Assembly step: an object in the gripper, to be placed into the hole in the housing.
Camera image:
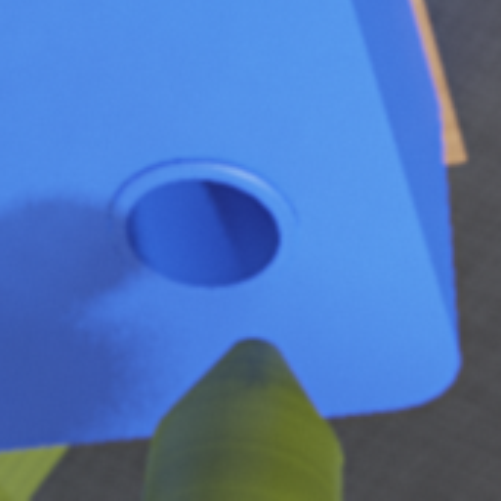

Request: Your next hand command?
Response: Move the object 6.7 mm left and 10.1 mm farther from the camera. Then push it straight in.
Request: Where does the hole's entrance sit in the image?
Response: (202, 234)
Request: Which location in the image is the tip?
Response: (255, 355)
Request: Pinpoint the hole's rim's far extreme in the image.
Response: (198, 287)
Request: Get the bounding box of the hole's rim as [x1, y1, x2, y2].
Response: [125, 178, 280, 287]
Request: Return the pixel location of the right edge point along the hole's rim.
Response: (280, 242)
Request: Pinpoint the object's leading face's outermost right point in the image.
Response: (283, 359)
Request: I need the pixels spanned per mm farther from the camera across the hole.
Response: 6.1
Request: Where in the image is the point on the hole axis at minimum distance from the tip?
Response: (182, 413)
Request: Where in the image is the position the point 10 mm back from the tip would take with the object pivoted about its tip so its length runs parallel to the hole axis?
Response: (249, 447)
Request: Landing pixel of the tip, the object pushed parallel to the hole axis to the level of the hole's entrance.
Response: (268, 177)
